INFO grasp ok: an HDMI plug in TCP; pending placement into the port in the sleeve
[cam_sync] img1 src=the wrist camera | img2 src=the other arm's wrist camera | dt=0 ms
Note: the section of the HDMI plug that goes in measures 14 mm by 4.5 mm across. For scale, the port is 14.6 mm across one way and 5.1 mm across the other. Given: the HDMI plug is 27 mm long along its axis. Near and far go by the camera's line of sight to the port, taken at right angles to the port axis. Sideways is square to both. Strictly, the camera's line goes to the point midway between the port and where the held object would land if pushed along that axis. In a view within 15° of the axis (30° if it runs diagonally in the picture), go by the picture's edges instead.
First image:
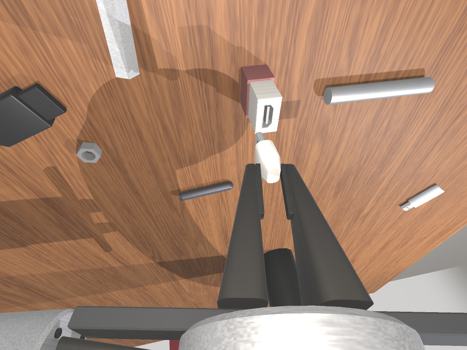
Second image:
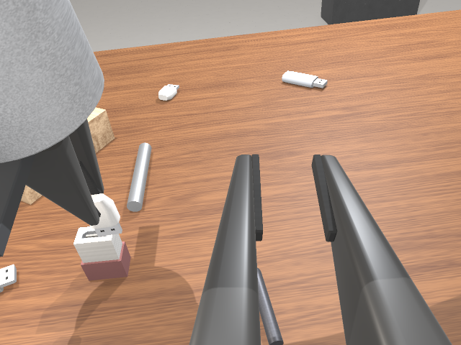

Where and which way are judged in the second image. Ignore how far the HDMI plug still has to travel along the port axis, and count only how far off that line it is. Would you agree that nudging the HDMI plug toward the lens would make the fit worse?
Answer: Yes
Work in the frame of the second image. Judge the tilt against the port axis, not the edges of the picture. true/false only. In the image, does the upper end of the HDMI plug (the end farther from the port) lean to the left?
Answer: true
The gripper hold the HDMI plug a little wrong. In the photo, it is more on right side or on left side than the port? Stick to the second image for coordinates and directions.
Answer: Right side
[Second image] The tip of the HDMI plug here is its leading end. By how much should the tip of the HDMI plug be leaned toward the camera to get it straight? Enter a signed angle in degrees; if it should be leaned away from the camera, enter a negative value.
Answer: -2°
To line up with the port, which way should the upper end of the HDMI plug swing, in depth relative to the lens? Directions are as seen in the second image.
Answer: Toward the lens
